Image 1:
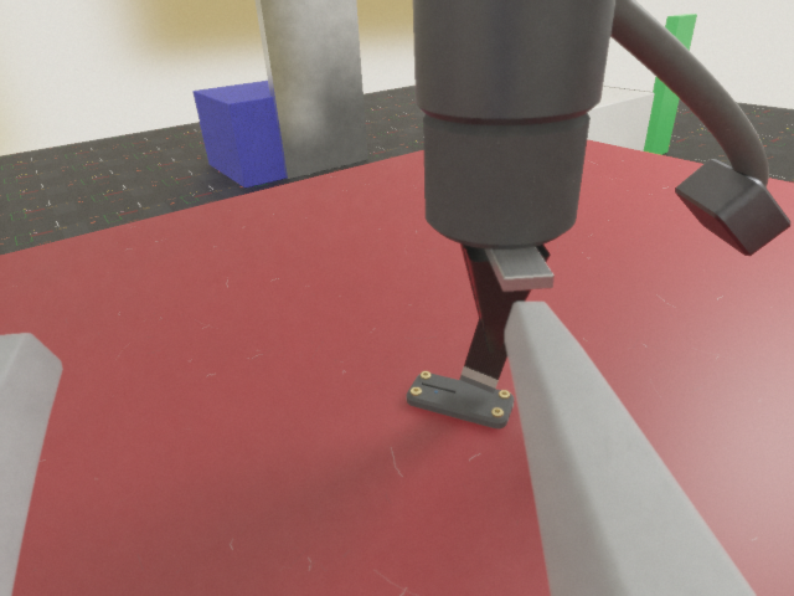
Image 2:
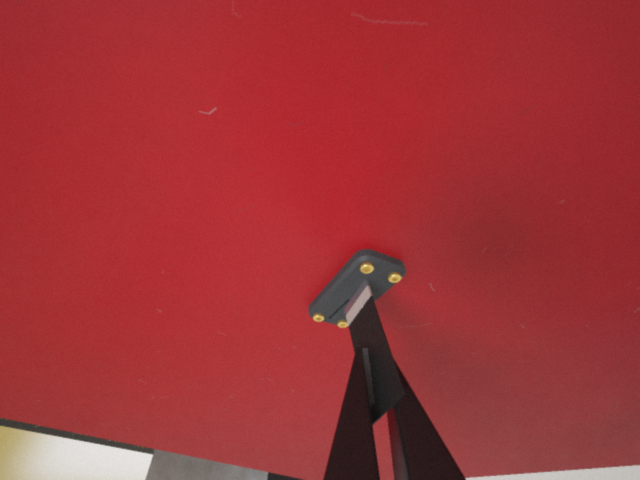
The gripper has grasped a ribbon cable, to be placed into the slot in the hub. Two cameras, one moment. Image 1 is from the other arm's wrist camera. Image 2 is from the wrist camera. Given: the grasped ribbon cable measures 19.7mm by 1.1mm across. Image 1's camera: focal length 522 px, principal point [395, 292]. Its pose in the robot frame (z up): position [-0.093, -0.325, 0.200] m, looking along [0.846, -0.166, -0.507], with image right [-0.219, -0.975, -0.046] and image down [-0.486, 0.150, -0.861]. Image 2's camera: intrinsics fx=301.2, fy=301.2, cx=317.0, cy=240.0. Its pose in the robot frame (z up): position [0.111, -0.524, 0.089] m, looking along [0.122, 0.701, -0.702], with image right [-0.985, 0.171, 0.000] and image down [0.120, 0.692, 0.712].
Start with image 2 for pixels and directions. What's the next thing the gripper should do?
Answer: Tilt the ribbon cable's back end 6 degrees left and 11 degrees to the far side, pivoting on its tip. Shift the ribbon cable 8 mm left and 19 mm to the far side. Then push it straight in.

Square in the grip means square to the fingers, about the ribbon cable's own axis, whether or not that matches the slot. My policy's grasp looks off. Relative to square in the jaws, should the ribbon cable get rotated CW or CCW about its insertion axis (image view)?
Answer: CCW
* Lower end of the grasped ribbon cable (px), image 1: [476, 386]
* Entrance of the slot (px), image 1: [438, 387]
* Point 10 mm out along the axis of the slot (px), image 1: [438, 373]
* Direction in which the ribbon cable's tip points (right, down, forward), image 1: [-0.16, 0.81, 0.57]
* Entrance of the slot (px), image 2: [338, 309]
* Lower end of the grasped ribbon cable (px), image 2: [355, 295]
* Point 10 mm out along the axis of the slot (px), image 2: [340, 327]
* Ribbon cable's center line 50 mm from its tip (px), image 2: [385, 406]
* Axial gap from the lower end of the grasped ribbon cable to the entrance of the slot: 5 mm
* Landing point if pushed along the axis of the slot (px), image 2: [354, 286]
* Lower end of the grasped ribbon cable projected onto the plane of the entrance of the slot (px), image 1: [476, 392]

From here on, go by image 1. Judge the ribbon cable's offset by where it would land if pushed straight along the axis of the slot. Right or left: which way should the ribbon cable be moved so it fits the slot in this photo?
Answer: left

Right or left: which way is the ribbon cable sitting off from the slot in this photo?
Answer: right
